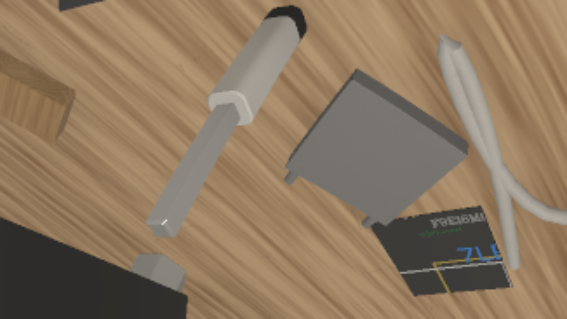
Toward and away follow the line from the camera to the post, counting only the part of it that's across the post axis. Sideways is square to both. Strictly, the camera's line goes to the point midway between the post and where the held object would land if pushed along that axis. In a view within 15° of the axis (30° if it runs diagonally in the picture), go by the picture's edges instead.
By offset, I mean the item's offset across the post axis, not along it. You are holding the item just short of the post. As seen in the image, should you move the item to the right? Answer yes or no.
No

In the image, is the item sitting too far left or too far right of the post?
Right

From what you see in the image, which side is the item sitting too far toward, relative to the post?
The right

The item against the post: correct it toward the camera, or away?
toward the camera
